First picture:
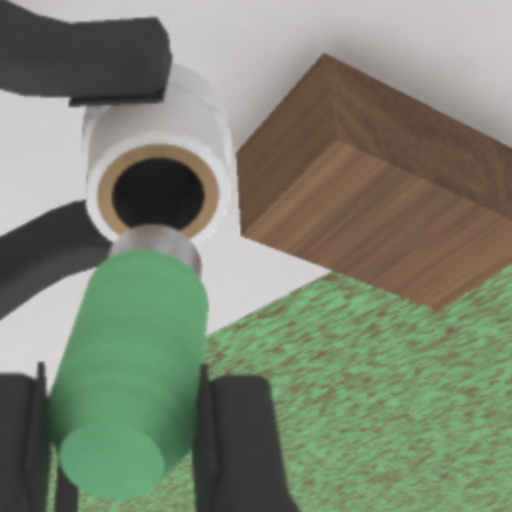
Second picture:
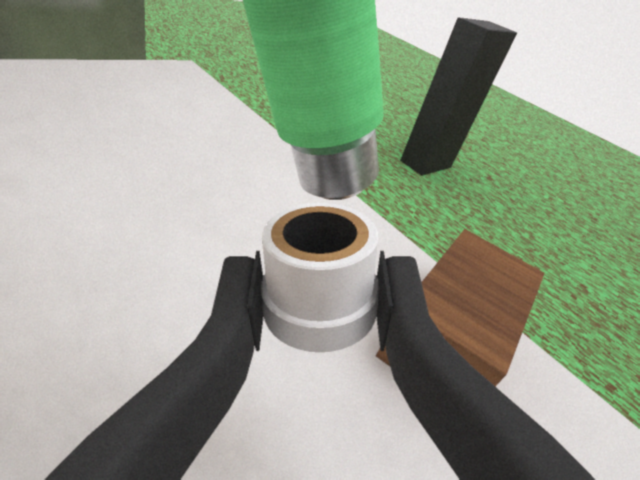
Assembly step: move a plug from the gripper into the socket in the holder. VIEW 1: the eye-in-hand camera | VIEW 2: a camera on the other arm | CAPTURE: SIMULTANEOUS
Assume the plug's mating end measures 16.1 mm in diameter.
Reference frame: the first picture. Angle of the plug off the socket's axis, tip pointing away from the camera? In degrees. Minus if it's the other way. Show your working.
Tip at [156, 260]
30 mm back along its center line: [132, 365]
If it were straight, that would be at [160, 391]
The difference has a component of 23.4 px towards the camera
At about 4.85 px/mm, that's 23.4 / 4.85 = 4.8 mm
Its rear end leans asin(4.8 / 30) = 9° that way, so its tip points away from the camera
=> 9

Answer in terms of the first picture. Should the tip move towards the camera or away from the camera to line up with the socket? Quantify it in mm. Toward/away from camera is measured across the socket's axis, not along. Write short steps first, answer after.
The first picture: tip at [156, 260], socket at [158, 198]
The second picture: tip at [340, 183], socket at [319, 231]
Let g be the gap along the axis, d the offset away from the first picture's camera, and s the offset to the right in the first picture
s ≈ -0.8 mm
In the first picture it looks 10.5 mm out along the axis: 0.56 g + 0.83 d = 10.5
In the second picture it looks 9.8 mm out along the axis: 0.83 g - 0.04 d + 0.56 s = 9.8
Solving: g = 12.5 mm, d = 4.2 mm
=> Towards, 4.2 mm

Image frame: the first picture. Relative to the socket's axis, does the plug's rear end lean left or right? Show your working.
Tip at [156, 260]
30 mm back along its center line: [132, 365]
If it were straight, that would be at [160, 391]
The difference has a component of 26.3 px left
At about 7.05 px/mm, that's 26.3 / 7.05 = 3.7 mm
Its rear end leans asin(3.7 / 30) = 7° that way, so its tip points right
=> Left
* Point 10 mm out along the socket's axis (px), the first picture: [159, 231]
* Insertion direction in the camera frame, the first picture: [-0.01, -0.69, 0.72]
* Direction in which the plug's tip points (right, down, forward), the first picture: [0.12, -0.56, 0.82]
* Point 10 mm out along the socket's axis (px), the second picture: [319, 192]
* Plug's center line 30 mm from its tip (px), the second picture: [313, 25]
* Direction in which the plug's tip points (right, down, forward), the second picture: [0.17, 0.73, 0.66]
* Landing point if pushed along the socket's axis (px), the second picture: [338, 234]
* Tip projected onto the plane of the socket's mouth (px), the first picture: [154, 217]
